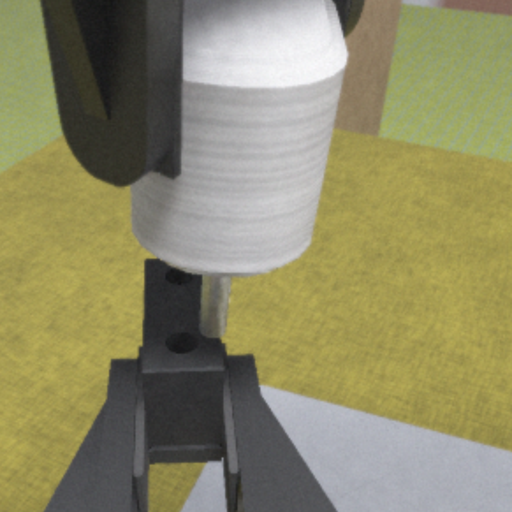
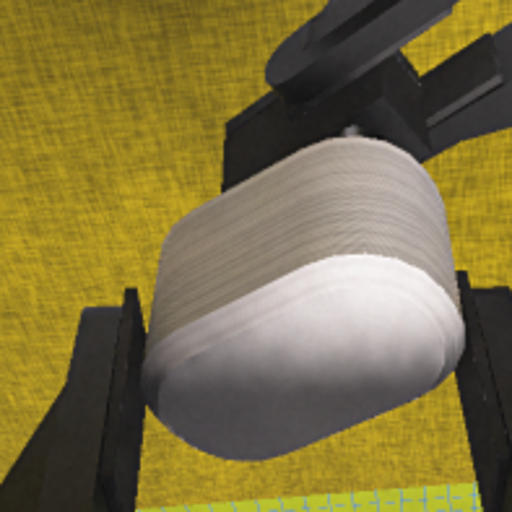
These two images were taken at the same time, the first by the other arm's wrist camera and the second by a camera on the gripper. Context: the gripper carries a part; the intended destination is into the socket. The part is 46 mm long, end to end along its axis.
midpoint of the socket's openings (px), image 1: x=180, y=307
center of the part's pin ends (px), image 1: x=214, y=295
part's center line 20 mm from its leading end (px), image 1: x=223, y=189
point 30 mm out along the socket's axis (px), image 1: x=174, y=139
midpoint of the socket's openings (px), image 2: x=324, y=181
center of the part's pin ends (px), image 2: x=300, y=166
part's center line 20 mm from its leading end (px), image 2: x=299, y=248
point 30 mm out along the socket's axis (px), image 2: x=330, y=317
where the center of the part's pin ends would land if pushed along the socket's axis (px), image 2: x=300, y=157
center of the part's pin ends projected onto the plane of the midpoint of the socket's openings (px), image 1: x=214, y=306
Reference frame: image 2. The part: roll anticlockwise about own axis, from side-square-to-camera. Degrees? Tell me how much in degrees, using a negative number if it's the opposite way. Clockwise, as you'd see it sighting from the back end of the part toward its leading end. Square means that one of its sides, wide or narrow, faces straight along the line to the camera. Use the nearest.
34
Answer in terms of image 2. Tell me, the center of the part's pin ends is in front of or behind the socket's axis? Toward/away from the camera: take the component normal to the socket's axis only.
in front
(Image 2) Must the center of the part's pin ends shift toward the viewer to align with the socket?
no
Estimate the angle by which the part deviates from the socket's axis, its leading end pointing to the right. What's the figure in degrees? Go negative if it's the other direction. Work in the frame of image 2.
1
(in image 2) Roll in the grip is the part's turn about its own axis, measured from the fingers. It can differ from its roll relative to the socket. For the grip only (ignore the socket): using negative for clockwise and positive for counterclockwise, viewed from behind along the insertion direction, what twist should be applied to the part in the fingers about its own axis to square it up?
-31°
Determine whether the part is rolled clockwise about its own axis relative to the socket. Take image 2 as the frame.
yes
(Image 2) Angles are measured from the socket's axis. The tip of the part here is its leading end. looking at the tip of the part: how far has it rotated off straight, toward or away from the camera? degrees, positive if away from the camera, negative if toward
+4°
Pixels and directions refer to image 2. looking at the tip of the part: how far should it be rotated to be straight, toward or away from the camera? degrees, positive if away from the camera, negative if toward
-4°
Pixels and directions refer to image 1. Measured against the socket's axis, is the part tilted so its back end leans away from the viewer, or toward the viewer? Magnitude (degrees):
toward, 1°
